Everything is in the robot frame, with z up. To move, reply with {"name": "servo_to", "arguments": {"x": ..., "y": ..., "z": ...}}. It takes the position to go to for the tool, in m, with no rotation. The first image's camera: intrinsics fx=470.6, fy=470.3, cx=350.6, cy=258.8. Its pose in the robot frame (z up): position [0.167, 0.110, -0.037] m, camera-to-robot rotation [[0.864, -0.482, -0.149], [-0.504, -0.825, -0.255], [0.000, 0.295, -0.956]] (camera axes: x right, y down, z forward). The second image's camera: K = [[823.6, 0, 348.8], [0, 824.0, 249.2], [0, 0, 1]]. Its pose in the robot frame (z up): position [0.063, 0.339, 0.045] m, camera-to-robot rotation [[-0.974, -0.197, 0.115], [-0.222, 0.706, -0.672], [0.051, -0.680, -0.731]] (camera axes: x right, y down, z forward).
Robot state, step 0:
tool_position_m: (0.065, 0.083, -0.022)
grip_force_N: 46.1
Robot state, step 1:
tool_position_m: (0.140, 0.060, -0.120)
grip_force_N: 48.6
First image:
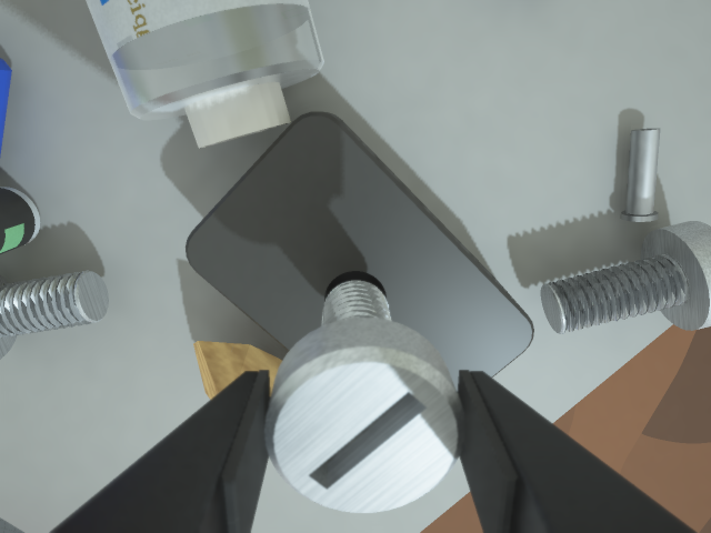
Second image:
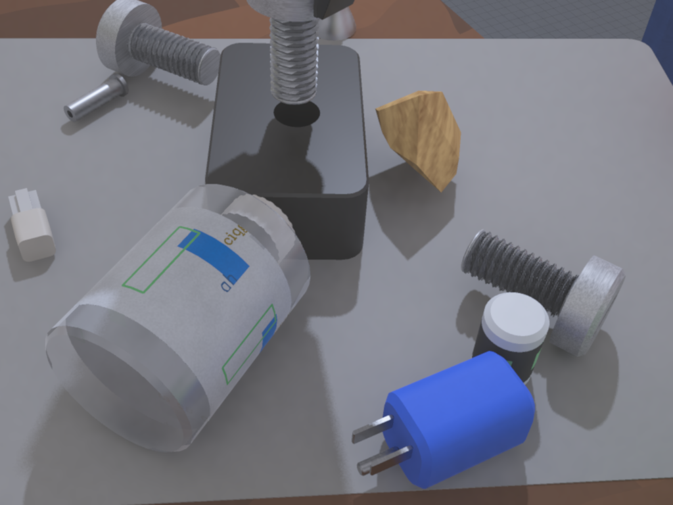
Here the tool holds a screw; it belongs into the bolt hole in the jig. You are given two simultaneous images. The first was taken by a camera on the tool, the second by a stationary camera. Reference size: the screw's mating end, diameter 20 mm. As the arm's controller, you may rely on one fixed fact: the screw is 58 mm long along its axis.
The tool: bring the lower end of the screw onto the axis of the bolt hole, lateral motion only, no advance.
{"name": "servo_to", "arguments": {"x": 0.139, "y": 0.058, "z": -0.120}}

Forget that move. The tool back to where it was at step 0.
{"name": "servo_to", "arguments": {"x": 0.065, "y": 0.083, "z": -0.022}}
